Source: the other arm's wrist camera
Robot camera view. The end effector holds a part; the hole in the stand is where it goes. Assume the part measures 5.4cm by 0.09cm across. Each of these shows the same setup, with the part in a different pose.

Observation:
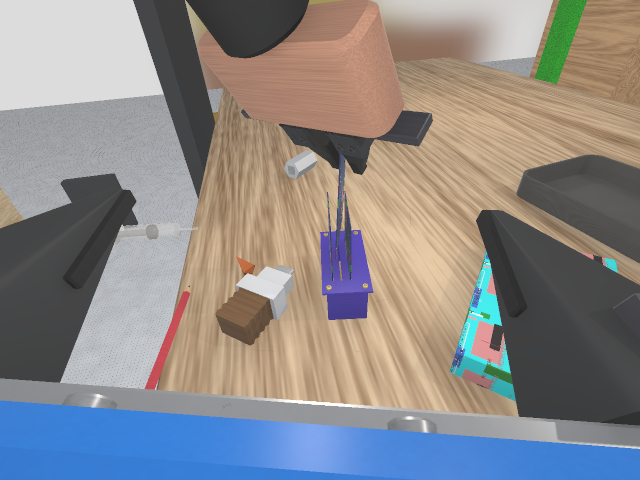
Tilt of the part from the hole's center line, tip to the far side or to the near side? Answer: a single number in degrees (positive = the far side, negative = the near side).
0
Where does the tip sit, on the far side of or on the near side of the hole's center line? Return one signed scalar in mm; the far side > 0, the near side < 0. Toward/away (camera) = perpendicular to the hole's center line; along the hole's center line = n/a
-8.7
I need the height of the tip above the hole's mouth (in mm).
29.8 mm

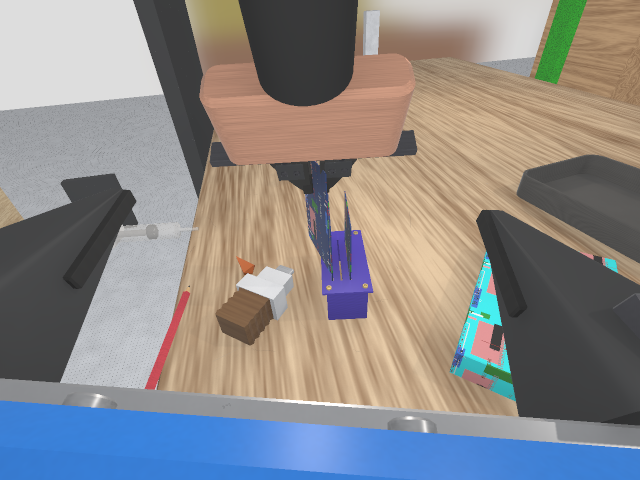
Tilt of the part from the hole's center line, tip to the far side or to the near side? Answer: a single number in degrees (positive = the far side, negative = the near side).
0
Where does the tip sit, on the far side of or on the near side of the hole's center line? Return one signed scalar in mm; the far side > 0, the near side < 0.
-1.0
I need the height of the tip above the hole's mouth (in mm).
8.3 mm

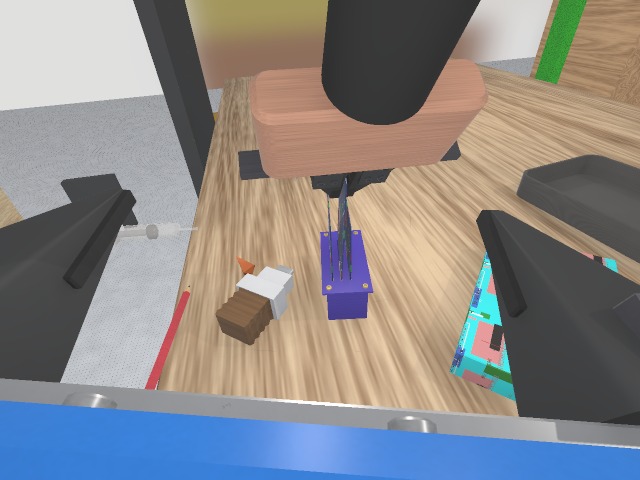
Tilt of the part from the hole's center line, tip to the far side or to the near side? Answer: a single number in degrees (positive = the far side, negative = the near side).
+5
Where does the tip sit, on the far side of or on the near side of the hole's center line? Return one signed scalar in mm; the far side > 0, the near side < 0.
-10.1
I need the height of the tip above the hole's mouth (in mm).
12.6 mm

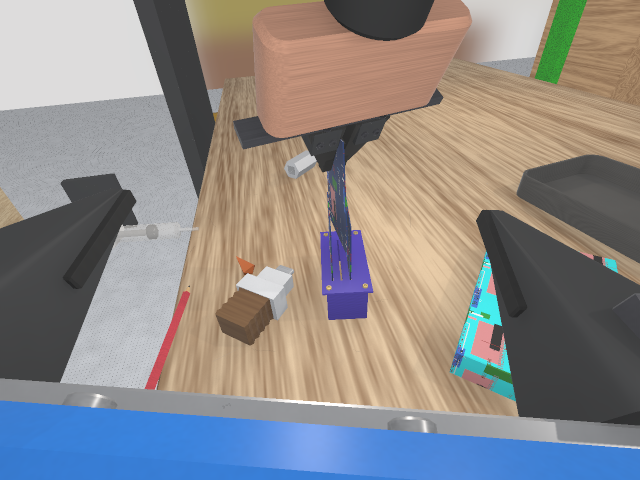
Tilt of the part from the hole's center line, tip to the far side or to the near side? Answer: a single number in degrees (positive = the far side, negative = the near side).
-1
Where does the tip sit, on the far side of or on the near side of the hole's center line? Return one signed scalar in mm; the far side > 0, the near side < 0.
-7.0
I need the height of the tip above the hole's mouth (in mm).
29.4 mm

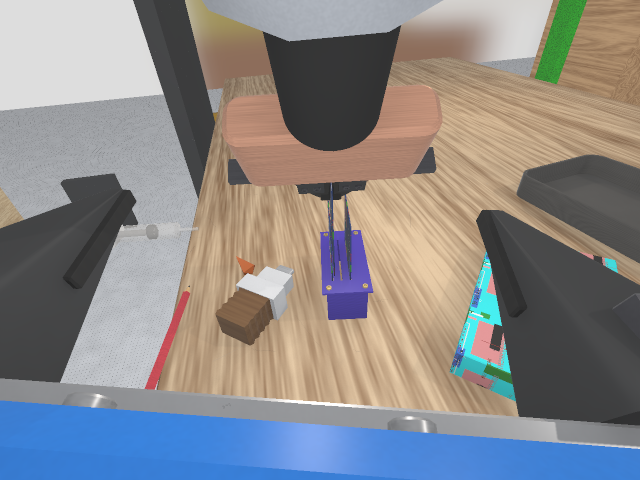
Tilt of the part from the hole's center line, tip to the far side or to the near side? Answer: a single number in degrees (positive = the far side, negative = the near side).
+8
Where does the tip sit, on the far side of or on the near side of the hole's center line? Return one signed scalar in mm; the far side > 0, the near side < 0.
+4.9
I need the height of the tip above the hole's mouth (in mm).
3.9 mm

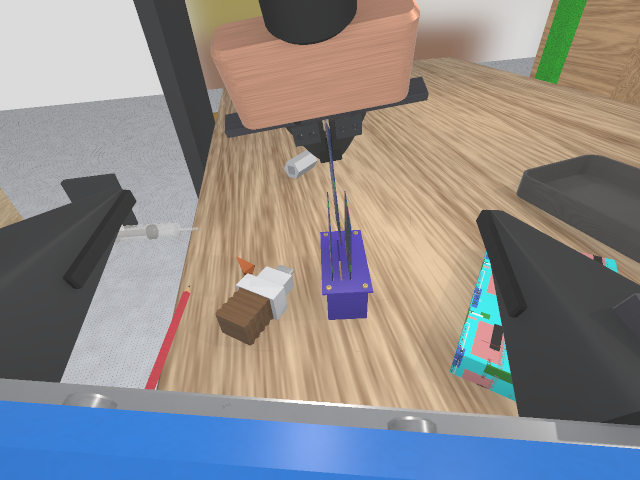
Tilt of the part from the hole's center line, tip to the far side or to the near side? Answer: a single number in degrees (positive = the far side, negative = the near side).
-10
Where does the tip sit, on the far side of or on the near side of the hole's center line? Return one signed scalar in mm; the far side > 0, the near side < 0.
+2.8
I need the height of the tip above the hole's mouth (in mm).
27.8 mm

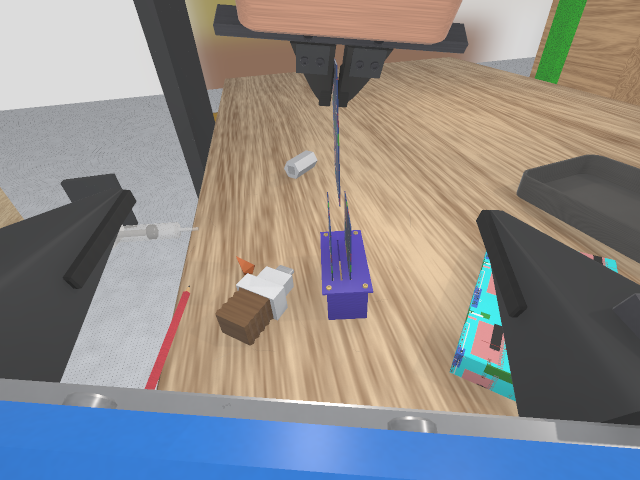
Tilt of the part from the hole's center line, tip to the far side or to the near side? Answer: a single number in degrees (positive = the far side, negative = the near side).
0
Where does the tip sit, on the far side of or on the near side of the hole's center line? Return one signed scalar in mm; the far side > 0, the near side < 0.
+0.2
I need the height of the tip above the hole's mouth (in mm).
68.8 mm

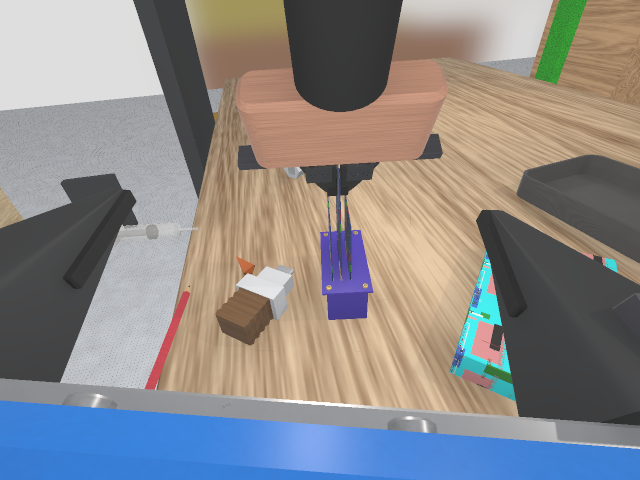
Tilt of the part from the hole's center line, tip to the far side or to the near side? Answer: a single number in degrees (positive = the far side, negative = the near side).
0
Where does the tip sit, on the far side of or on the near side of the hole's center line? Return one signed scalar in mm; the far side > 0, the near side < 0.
0.0
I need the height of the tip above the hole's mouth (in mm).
4.8 mm
